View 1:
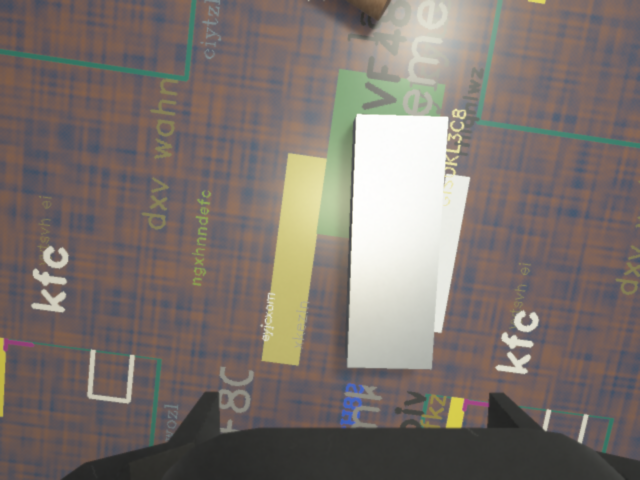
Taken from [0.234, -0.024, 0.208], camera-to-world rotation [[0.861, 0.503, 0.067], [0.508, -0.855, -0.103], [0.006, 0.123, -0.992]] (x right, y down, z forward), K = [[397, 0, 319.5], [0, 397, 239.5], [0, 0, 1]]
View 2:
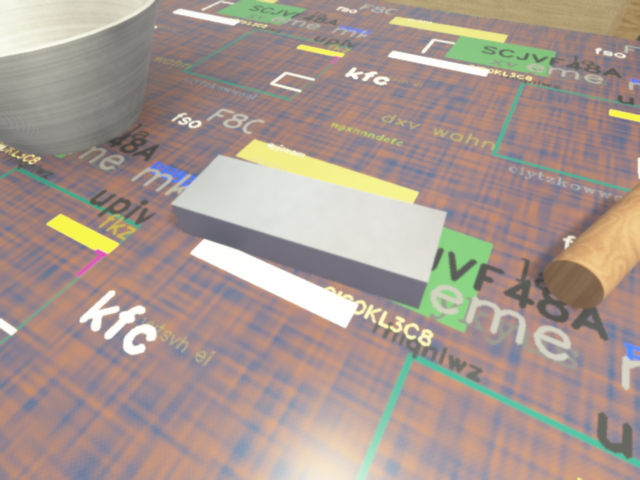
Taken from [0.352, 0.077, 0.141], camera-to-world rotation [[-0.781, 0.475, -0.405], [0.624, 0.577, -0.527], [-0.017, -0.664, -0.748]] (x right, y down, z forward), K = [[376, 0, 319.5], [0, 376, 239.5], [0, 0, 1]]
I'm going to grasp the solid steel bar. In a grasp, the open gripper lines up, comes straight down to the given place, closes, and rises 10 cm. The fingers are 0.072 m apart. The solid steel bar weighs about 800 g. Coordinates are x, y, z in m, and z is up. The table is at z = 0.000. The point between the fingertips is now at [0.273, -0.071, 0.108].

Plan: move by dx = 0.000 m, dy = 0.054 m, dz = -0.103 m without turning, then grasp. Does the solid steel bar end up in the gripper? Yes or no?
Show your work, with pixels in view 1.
Open fingertips: [319, 218] and [460, 218]
Their height above the table: 0.006 m
Way in: clear.
The fingers overlap it by 0.014 m from their tips.
Width at the pads: 0.042 m
Once gripped, the pads press on it head-on.
Weight: about 800 g
Center of mass: [391, 244], 0.013 m horizontally from the middle of where it's gripped
The pads can hold that.
Answer: Yes
